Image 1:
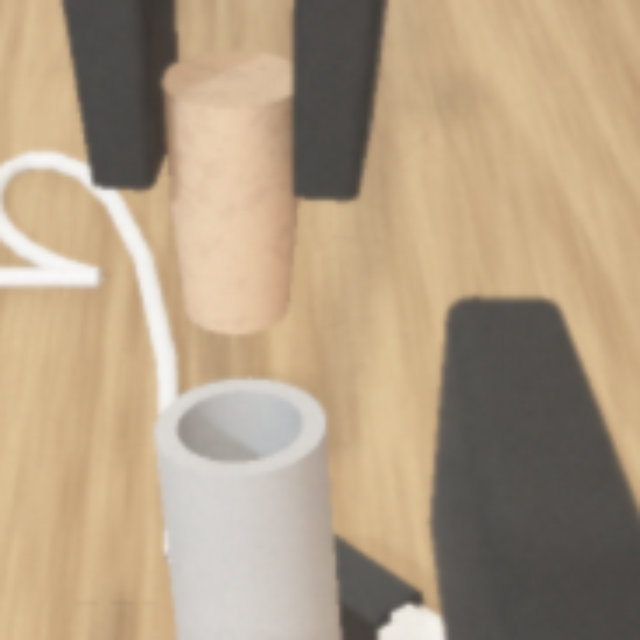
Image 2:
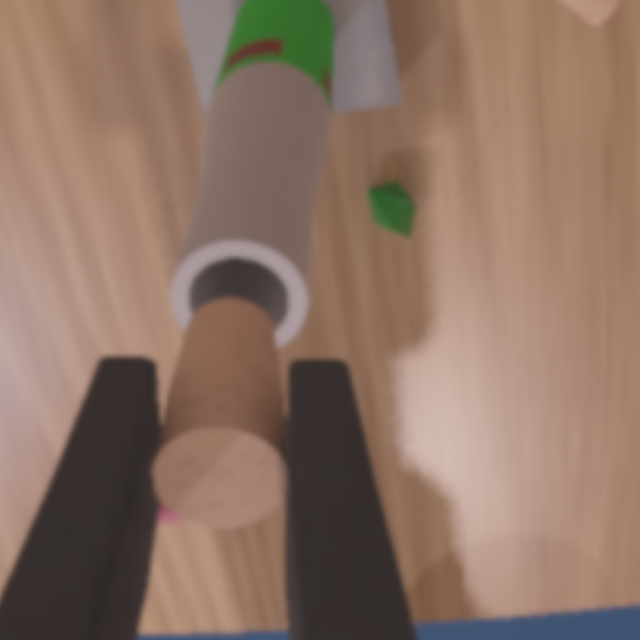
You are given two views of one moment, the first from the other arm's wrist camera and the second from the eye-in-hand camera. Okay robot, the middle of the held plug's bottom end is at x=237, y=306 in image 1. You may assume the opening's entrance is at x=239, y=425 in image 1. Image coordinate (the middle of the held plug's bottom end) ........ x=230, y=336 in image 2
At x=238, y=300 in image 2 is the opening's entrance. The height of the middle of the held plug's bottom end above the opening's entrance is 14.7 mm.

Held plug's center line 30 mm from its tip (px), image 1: x=232, y=79
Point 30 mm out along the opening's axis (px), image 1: x=219, y=208
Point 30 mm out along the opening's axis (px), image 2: x=216, y=425
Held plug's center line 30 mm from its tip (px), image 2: x=219, y=479
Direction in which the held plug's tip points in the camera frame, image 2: [0.07, -0.52, 0.85]
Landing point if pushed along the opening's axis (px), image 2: x=240, y=280
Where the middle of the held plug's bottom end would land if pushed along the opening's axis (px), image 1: x=246, y=409

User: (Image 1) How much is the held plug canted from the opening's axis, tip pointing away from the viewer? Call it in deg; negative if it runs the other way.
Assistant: 0

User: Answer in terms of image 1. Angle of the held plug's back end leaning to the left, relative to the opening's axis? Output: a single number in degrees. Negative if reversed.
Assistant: -3

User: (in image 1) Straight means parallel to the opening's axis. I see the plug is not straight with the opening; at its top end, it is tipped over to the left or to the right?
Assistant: It is tipped to the right.

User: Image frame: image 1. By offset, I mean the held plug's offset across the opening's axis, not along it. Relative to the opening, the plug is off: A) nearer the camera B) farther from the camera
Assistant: B

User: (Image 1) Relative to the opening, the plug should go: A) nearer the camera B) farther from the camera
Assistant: A
